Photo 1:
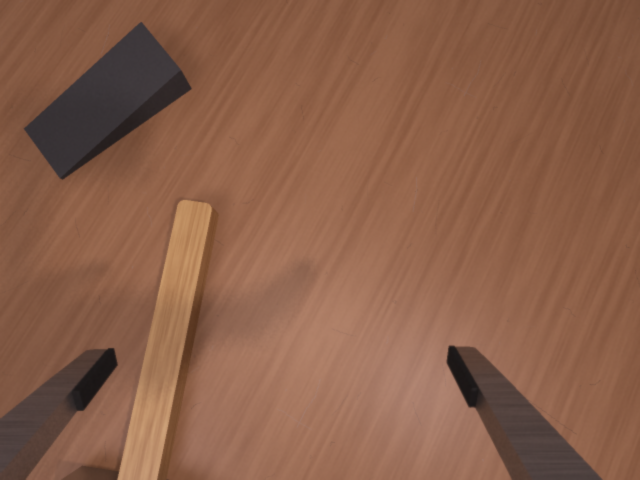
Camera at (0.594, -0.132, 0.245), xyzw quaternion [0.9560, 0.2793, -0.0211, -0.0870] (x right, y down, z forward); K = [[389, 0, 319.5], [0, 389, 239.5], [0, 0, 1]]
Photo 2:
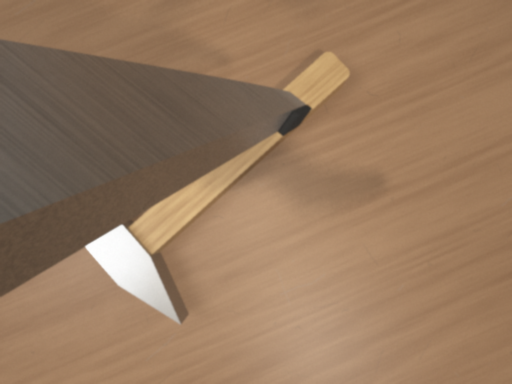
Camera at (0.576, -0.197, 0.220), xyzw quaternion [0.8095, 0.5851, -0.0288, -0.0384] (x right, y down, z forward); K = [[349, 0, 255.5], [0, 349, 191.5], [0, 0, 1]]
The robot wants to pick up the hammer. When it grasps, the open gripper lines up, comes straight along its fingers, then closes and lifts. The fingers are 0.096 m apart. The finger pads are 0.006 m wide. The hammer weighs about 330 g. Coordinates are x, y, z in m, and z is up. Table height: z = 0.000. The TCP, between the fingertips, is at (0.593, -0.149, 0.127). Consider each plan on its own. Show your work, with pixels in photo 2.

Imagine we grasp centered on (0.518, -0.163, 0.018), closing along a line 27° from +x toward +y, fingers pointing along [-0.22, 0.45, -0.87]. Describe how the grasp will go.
Open fingertips: (222, 59) and (337, 170)
Their height above the table: 0.018 m
Way in: clear.
The fingers overlap it by 0.001 m from their tips.
They meet a corner or a slope.
That's too steep for friction to hold.
Answer: It slips out as the fingers close.

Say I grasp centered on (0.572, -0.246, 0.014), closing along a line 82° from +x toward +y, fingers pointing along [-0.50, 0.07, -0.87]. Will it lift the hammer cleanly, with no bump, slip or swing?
Open fingertips: (93, 261) and (255, 230)
Their height above the table: 0.014 m
Way in: clear.
The fingers overlap it by 0.012 m from their tips.
Width at the pads: 0.030 m
Once gripped, the pads press on it about 10° from head-on.
Weight: about 330 g
Center of mass: (138, 239)
The pads can hold that.
Answer: Yes.
